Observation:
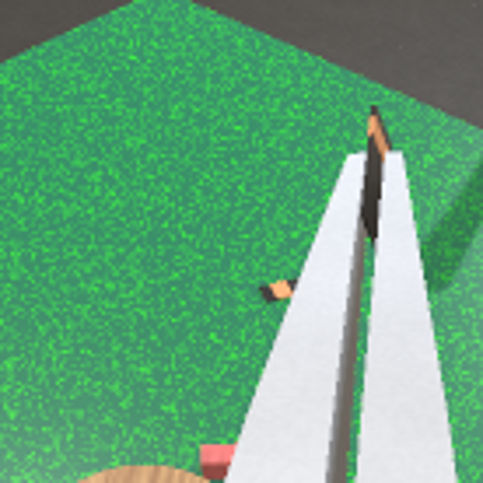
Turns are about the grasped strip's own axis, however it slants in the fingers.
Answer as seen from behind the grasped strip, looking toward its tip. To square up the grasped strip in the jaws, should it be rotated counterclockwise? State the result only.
no
